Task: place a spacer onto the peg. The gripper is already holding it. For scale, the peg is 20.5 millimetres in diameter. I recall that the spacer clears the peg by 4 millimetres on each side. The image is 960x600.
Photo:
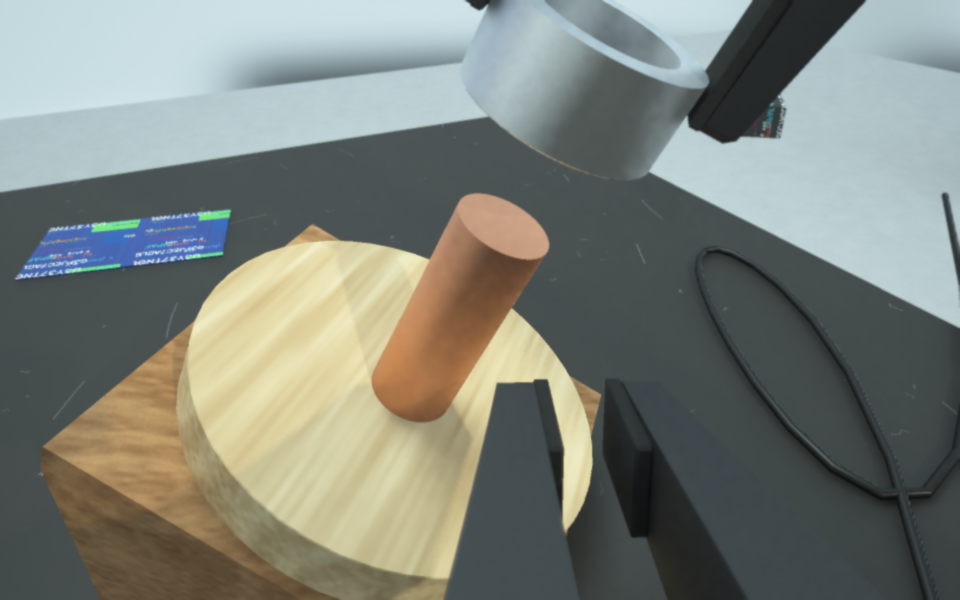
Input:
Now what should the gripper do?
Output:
It's lined up and straight, so push it straight on.

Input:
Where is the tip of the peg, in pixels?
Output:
[504, 225]

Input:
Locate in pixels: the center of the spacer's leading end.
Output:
[557, 115]

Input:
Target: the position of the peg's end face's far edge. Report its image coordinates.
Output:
[515, 205]

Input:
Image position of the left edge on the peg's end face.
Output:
[460, 200]

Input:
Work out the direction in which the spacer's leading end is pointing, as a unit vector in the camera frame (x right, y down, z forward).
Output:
[-0.42, 0.71, 0.57]

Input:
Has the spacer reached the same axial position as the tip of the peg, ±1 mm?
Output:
no

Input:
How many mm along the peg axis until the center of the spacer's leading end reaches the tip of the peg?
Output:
24.4 mm

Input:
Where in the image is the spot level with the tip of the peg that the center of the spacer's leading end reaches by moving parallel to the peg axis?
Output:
[499, 217]
